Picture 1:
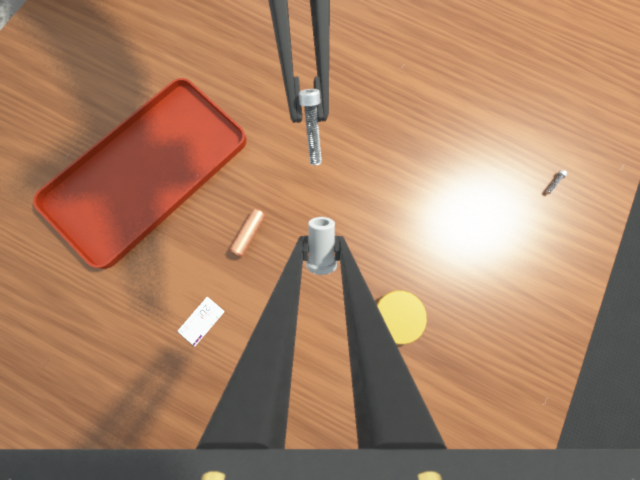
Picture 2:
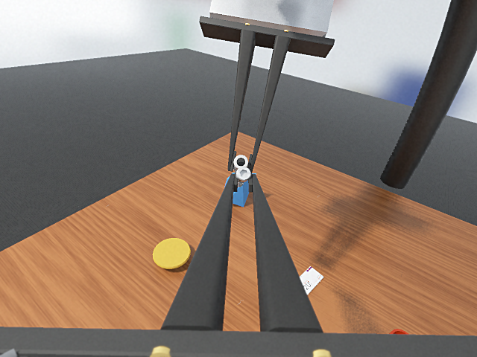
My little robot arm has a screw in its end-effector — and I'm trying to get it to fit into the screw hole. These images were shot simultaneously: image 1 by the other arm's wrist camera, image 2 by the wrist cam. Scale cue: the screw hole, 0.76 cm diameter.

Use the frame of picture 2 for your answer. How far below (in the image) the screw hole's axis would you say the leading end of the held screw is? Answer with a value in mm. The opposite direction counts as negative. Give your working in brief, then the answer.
Leading end at (239, 183), screw hole at (240, 161)
Gap along the axis ≈ 22.3 mm
Pushed straight in, it lands at (239, 186)
Its miss has a component of 24.0 px toward the bottom of the picture
Scale that way ≈ 1.16 px/mm
Offset = 24.0 / 1.16 = 20.7 mm
=> 20.7
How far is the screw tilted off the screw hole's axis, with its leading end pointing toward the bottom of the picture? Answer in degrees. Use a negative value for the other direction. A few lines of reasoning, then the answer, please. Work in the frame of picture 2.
Leading end at (239, 183)
30 mm back along its center line: (243, 174)
If it were straight, that would be at (238, 179)
The difference has a component of 4.7 px toward the top of the picture
At about 1.53 px/mm, that's 4.7 / 1.53 = 3.1 mm
Its back end leans asin(3.1 / 30) = 6° that way, so its leading end points toward the bottom of the picture
=> 6
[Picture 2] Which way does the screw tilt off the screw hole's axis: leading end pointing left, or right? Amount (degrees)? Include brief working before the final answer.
Leading end at (239, 183)
30 mm back along its center line: (243, 174)
If it were straight, that would be at (238, 179)
The difference has a component of 4.7 px right
At about 1.54 px/mm, that's 4.7 / 1.54 = 3.1 mm
Its back end leans asin(3.1 / 30) = 6° that way, so its leading end points left
=> 6° left
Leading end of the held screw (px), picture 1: (315, 162)
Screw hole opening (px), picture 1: (321, 222)
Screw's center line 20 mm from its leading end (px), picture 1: (311, 122)
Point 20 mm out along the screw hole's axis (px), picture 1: (321, 182)
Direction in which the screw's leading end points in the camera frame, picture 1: [0.08, 0.80, 0.59]
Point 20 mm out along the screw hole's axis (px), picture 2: (240, 157)
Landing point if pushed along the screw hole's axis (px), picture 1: (316, 204)
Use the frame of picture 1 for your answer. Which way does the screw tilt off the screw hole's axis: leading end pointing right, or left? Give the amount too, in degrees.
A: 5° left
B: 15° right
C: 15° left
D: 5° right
D
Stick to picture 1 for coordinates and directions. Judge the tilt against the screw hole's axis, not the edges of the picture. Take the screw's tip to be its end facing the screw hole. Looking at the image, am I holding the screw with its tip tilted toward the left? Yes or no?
No
